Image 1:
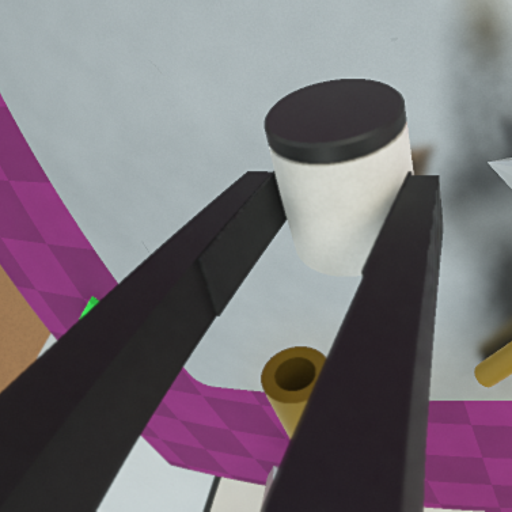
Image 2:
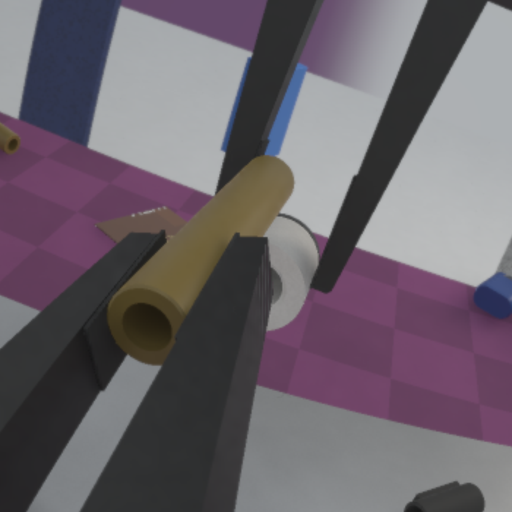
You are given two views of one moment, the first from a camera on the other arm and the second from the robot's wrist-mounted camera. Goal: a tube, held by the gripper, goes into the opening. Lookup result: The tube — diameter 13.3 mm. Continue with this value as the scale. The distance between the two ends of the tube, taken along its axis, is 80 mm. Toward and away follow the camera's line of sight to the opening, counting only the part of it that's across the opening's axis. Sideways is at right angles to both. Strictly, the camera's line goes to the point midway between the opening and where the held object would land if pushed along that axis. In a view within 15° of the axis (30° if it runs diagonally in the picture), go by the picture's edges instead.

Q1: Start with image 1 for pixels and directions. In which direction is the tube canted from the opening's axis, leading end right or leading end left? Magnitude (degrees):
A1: 1° left
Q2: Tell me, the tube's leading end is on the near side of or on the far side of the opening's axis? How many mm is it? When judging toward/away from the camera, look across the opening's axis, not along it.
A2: 25.5 mm to the near side
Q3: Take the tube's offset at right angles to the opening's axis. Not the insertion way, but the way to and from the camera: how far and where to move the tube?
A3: 25.5 mm farther from the camera
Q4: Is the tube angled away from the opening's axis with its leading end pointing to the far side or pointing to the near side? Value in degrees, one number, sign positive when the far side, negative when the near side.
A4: -2
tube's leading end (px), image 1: [295, 374]
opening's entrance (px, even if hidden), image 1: [357, 233]
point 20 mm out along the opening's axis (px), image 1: [373, 303]
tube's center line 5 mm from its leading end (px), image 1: [302, 390]
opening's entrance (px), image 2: [257, 287]
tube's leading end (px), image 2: [268, 181]
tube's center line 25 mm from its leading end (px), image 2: [242, 211]
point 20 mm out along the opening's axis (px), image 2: [239, 316]
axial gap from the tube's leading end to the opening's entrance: 7.9 mm
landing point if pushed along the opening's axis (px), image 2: [275, 174]
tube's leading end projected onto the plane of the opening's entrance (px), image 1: [283, 344]
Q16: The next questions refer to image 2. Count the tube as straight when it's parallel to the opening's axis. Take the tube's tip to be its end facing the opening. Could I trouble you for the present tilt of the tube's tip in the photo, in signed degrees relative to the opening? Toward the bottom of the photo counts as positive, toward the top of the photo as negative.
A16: -2°
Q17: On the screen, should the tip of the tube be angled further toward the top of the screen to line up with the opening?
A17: No
